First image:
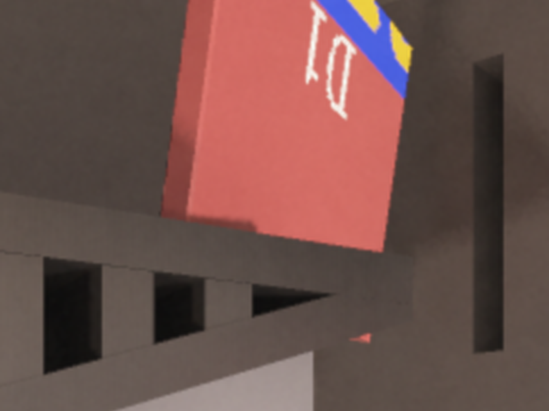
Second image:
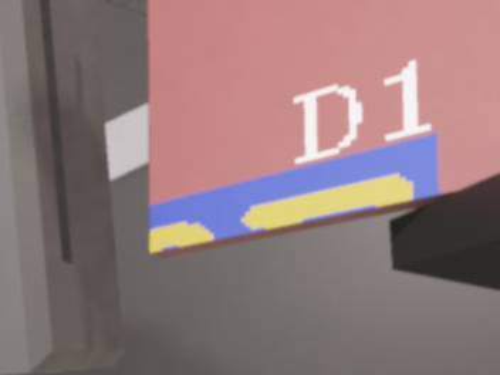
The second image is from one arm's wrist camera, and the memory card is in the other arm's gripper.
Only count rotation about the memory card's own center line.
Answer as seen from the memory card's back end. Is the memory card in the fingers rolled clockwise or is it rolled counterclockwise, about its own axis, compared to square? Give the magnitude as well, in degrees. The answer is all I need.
Clockwise, 8 deg

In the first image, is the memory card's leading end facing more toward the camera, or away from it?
Away
